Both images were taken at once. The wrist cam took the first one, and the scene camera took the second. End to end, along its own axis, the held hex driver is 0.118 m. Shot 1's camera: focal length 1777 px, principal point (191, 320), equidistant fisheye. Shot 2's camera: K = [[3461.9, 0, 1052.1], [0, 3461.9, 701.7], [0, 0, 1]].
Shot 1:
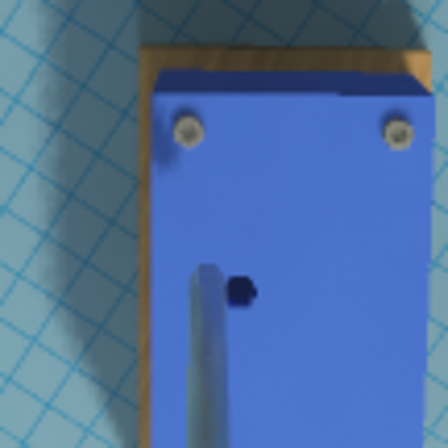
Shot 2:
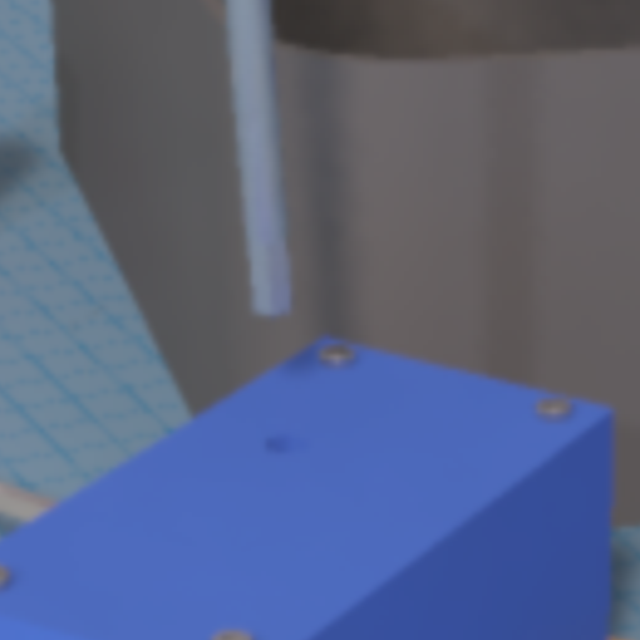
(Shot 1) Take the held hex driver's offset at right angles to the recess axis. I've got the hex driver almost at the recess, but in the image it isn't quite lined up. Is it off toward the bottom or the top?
top
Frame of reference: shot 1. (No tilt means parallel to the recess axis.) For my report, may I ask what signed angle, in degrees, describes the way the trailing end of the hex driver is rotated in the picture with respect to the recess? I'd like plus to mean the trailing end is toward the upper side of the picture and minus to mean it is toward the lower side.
-6°
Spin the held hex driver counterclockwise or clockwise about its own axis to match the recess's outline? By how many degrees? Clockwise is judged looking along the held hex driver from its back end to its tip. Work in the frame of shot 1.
Hard to tell from this view: probably between 18° clockwise and 12° counterclockwise. I'd look again from closer, or from another side.
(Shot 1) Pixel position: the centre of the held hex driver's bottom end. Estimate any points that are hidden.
(207, 277)
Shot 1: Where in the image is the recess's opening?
(239, 292)
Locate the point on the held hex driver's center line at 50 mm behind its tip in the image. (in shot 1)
(208, 414)
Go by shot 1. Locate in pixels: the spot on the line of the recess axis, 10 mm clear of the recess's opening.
(240, 308)
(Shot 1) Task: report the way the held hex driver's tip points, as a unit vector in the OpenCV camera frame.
[0.01, -0.34, 0.94]
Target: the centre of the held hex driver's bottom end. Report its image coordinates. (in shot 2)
(273, 308)
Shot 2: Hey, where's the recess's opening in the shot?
(286, 444)
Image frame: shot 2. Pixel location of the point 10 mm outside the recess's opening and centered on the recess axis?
(284, 367)
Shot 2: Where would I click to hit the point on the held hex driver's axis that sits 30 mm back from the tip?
(254, 77)
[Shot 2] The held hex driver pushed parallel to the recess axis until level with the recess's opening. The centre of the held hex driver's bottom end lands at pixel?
(276, 419)
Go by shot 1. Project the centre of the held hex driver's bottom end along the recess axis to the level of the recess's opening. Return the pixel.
(207, 256)
